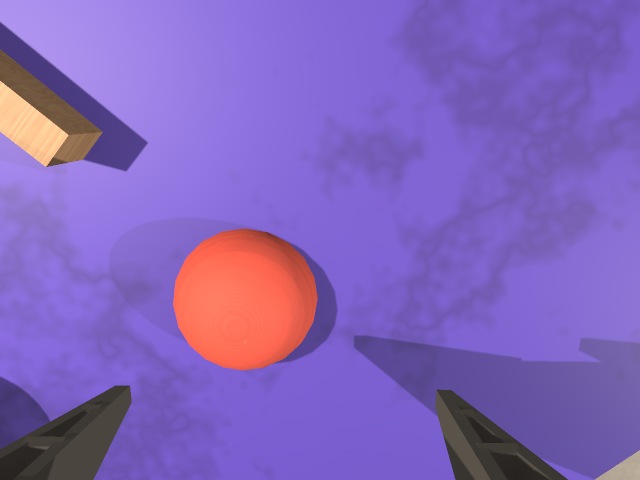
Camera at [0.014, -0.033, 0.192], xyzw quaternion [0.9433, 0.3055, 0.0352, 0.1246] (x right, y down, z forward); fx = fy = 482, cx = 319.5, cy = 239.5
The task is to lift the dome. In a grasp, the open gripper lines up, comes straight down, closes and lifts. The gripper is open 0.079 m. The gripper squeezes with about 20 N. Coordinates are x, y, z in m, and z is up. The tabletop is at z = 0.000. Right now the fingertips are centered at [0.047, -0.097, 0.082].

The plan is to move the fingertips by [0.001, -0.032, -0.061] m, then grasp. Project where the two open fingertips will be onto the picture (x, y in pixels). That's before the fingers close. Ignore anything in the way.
[151, 366] and [350, 369]

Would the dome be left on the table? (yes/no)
yes

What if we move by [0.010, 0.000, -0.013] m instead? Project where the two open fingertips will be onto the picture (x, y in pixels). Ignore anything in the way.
[177, 387] and [453, 391]

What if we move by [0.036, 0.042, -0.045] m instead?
[336, 286] and [567, 288]

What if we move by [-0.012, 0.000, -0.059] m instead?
[165, 288] and [376, 291]

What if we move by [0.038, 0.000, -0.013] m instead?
[259, 436] and [525, 439]

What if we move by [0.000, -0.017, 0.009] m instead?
[81, 464] and [399, 469]

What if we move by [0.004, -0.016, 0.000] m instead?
[113, 442] and [408, 446]

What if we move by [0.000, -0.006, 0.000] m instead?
[119, 410] and [421, 414]
